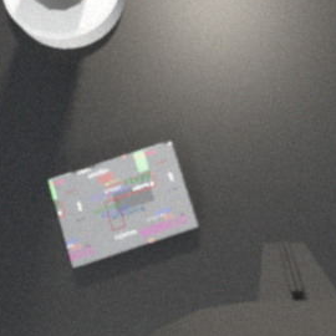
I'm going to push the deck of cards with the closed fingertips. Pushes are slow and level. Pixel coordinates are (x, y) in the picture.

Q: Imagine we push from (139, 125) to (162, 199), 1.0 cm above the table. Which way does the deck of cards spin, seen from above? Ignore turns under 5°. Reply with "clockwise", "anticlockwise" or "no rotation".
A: clockwise
